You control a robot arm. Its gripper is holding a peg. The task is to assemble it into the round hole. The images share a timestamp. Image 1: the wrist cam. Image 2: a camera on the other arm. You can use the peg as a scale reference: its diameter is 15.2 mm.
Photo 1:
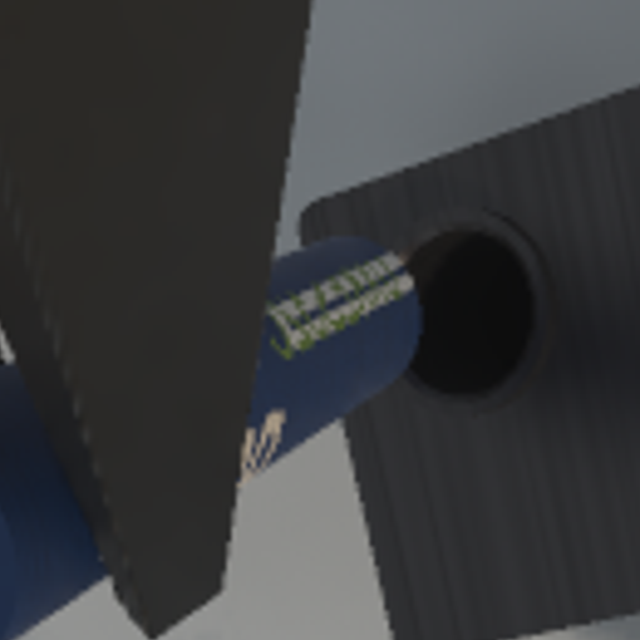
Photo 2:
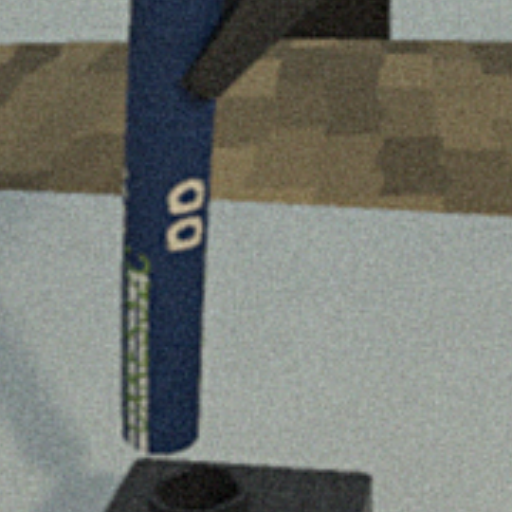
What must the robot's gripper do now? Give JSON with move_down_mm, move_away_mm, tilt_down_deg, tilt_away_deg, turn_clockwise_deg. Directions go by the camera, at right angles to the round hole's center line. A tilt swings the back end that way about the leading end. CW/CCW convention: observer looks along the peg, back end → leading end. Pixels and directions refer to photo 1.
{"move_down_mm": -0.3, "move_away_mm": -7.3, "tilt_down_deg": -8, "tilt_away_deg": 10, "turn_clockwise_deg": 0}
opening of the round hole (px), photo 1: [457, 314]
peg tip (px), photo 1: [348, 317]
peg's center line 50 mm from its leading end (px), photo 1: [173, 410]
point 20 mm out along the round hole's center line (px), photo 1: [375, 314]
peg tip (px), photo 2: [160, 430]
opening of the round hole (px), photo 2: [198, 487]
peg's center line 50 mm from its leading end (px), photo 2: [166, 203]
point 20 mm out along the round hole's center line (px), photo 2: [191, 394]
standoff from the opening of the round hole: 11.2 mm
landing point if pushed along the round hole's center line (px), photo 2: [165, 480]
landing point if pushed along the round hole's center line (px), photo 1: [394, 317]
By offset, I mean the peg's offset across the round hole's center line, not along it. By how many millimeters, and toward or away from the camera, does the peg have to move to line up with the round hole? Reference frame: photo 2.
3.6 mm toward the camera.
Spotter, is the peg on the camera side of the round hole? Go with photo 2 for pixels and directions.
No
